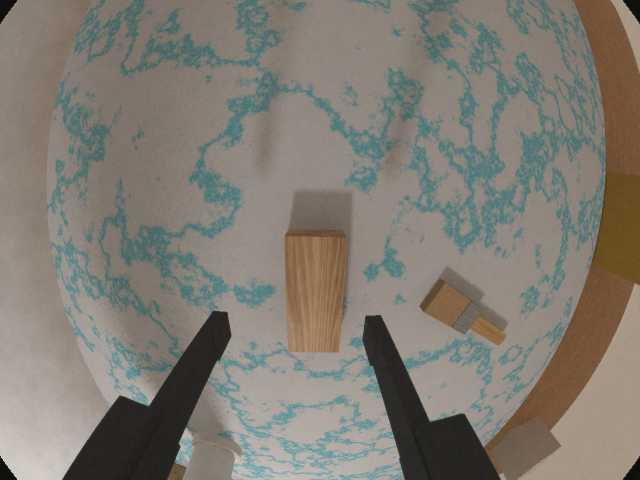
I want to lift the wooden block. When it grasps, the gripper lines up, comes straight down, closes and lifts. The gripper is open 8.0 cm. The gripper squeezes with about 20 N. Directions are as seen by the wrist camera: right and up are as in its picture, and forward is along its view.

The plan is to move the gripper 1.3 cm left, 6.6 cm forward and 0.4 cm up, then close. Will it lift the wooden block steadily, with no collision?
No.

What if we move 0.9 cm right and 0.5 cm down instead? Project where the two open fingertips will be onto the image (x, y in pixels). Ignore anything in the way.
(244, 333) and (378, 335)

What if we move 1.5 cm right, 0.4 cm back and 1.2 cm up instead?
(249, 309) and (390, 310)
